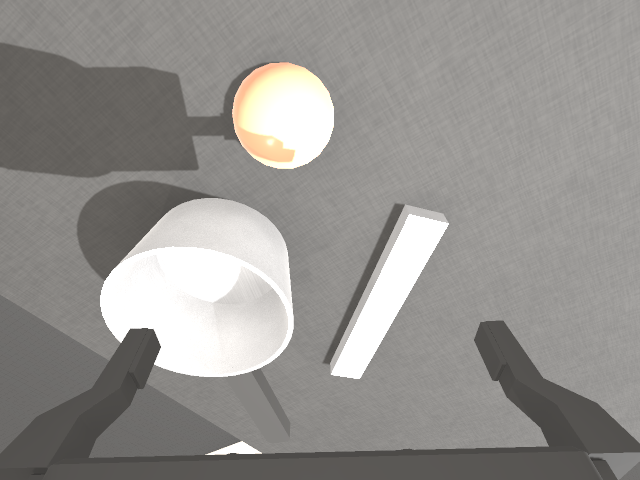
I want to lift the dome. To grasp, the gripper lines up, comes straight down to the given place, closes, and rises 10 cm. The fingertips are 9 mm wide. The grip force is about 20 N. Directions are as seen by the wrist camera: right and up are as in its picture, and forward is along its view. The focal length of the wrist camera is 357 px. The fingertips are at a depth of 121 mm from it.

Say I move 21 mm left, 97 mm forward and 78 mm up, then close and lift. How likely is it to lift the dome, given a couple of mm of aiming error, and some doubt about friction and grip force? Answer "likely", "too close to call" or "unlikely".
unlikely

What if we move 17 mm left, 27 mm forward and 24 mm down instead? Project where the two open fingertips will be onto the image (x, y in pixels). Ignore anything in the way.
[146, 377] and [408, 371]

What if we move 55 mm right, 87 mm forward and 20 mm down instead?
[320, 330] and [505, 326]

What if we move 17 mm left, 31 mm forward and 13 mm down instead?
[150, 348] and [404, 342]

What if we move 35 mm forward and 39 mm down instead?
[194, 404] and [441, 398]
